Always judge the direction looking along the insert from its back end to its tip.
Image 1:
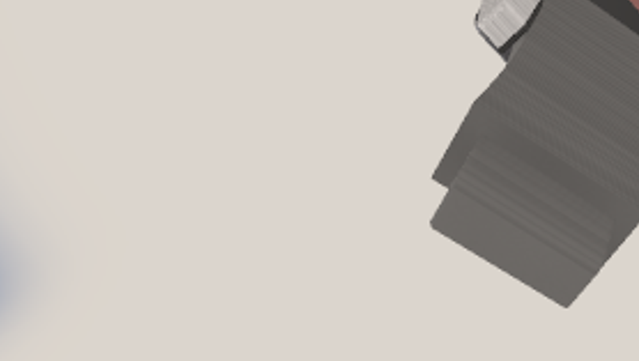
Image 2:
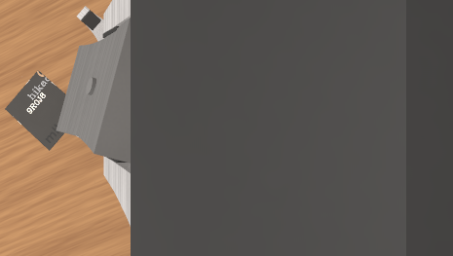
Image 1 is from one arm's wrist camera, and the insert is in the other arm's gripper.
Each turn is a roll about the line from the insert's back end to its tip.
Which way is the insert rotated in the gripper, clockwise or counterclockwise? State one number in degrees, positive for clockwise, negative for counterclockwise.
15
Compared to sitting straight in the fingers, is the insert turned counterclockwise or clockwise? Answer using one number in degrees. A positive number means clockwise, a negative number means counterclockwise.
15
